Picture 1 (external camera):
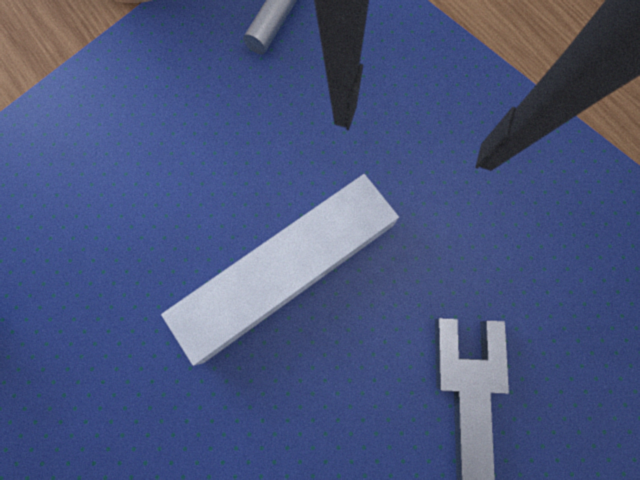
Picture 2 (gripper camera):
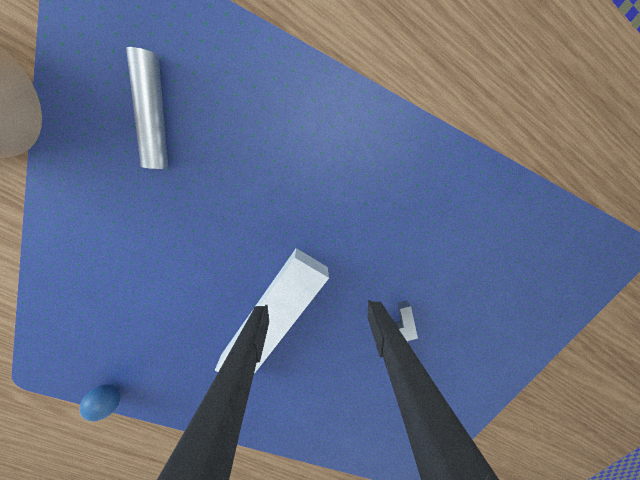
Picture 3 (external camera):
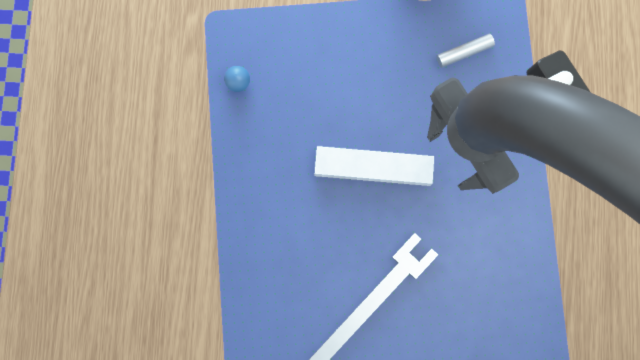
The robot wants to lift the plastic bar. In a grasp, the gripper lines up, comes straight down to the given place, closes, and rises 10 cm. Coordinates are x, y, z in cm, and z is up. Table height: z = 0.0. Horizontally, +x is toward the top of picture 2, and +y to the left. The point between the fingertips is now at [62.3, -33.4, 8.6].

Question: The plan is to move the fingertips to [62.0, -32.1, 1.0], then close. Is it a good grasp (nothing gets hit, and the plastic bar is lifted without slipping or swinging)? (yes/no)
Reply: no
